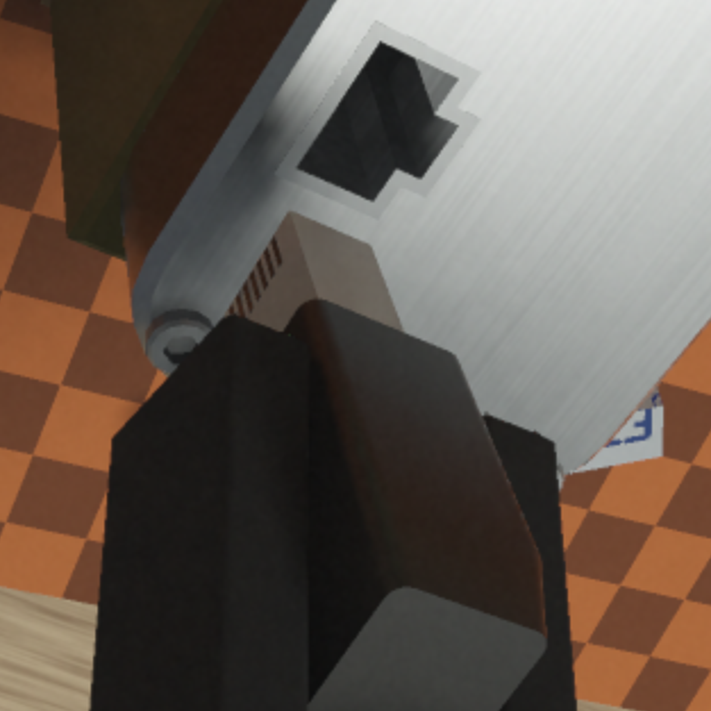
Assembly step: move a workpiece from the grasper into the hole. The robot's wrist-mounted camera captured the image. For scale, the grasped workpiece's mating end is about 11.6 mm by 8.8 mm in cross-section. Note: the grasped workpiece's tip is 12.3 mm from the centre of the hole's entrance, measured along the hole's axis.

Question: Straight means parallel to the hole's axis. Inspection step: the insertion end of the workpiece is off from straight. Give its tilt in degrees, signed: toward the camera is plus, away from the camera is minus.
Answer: -4°
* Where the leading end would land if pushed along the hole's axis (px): [267, 194]
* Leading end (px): [288, 291]
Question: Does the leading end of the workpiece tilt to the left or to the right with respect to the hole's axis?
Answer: Left
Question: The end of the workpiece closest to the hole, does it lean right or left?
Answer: It leans left.
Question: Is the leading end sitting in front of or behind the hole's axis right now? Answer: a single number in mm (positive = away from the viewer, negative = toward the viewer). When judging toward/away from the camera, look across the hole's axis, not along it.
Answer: 3.6
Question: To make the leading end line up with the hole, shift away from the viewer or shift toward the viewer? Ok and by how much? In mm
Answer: 3.6 mm toward
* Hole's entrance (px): [376, 123]
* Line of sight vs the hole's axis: 33 degrees
